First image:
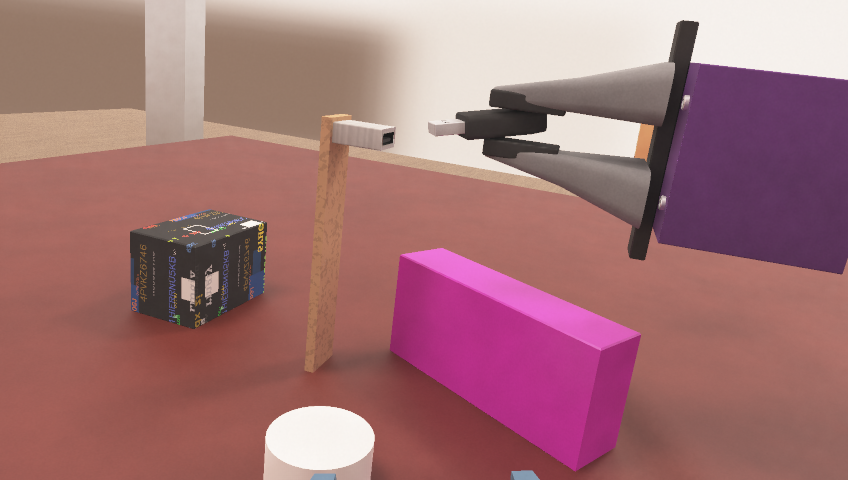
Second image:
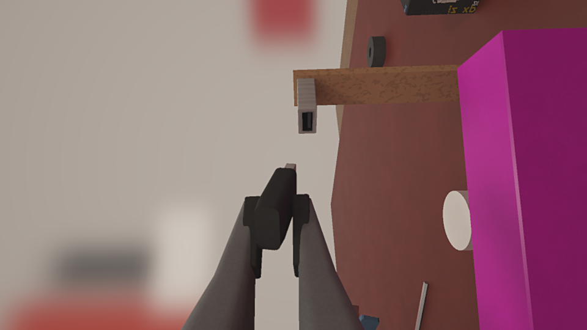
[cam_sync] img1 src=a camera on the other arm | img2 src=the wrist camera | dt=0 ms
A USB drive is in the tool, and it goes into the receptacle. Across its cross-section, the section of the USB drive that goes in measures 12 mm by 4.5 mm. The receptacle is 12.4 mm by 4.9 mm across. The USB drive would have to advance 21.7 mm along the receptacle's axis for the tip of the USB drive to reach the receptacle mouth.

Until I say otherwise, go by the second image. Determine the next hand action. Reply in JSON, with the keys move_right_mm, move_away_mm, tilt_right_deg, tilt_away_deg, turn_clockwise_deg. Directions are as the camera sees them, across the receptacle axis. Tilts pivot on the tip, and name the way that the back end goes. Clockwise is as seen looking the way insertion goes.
{"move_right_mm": 8.1, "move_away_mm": -12.2, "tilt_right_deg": 10, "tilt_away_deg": 30, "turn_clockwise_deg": 2}
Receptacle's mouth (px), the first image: x=388, y=138
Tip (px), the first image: x=431, y=128
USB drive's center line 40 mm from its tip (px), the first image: x=529, y=119
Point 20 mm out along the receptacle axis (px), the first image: x=433, y=145
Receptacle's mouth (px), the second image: x=307, y=121
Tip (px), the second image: x=291, y=175
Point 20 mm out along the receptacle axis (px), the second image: x=309, y=155
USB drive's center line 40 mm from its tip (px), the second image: x=270, y=223
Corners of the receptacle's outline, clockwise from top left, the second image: x=302, y=112, x=312, y=112, x=312, y=130, x=302, y=131
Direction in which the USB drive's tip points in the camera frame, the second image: [0.18, -0.39, 0.90]
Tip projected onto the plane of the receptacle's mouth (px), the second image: x=291, y=139
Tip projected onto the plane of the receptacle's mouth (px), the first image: x=379, y=120
